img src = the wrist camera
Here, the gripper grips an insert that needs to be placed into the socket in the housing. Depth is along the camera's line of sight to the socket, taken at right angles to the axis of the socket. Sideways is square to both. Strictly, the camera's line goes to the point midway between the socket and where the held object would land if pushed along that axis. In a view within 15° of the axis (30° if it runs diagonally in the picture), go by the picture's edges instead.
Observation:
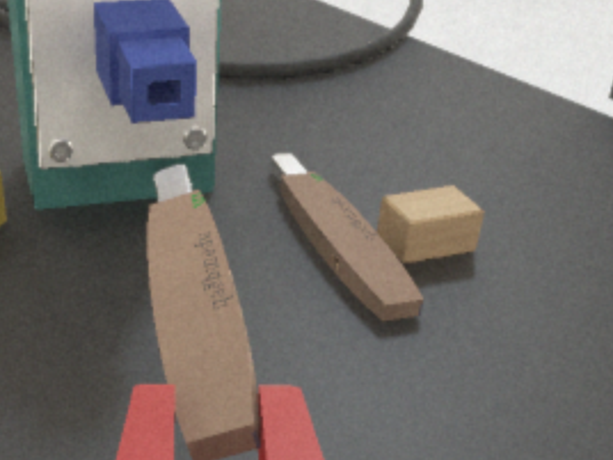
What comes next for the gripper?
Tilt the insert's rear end 6° right and 4° away from the camera, pivoting on its tip. Turn it 17° clockwise, as seen from its rear end. Move the insert 6.4 mm right and 2.4 mm towards the camera. Then push it straight in.
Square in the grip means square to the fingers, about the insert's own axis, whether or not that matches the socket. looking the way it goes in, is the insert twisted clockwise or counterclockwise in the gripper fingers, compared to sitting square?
counterclockwise
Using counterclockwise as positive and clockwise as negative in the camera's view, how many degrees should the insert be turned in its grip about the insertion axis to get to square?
-17°
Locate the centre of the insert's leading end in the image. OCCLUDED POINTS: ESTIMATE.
(171, 173)
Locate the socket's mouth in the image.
(164, 93)
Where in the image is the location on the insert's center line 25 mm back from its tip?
(182, 232)
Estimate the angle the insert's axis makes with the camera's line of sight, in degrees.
25
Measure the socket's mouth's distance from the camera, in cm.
23.4 cm
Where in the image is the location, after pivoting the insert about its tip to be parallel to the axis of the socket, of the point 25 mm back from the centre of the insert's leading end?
(199, 231)
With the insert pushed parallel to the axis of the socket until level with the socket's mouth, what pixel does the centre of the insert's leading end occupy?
(143, 117)
